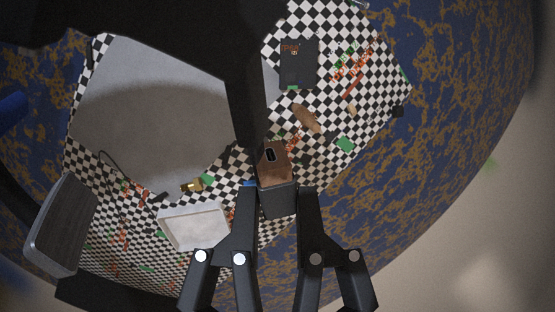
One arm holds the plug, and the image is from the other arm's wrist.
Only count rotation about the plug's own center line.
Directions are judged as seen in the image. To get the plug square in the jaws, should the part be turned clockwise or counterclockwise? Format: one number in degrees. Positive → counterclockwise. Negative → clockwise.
28
